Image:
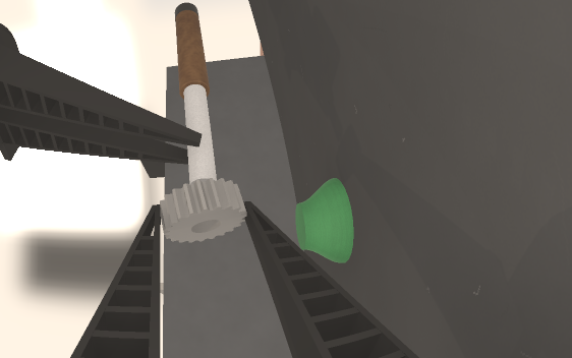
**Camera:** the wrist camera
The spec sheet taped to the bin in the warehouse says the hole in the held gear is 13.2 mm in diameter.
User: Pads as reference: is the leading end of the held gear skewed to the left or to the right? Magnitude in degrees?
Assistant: left, 9°
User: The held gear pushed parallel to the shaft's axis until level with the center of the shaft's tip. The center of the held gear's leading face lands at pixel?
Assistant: [198, 185]
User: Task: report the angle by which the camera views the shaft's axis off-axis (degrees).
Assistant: 61°
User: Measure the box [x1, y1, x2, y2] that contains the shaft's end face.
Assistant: [189, 178, 217, 191]
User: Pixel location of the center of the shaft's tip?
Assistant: [203, 185]
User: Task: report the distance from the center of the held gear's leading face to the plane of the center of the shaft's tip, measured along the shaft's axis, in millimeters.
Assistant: 7.5 mm
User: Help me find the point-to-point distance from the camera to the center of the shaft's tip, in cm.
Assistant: 15.8 cm
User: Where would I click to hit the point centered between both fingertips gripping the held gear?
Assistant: [202, 209]
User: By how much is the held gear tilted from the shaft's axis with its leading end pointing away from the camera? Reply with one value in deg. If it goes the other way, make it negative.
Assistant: -1
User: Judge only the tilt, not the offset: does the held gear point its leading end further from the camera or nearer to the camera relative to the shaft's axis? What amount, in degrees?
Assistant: nearer, 1°
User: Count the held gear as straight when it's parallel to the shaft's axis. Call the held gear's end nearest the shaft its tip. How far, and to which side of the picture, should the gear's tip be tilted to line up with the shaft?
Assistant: 9° to the right
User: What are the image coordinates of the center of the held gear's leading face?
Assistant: [199, 199]
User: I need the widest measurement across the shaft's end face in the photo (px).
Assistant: 27 px
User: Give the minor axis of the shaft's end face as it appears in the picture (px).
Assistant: 13 px
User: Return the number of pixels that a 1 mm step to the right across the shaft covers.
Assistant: 2.2
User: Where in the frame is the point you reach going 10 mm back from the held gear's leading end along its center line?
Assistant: [204, 219]
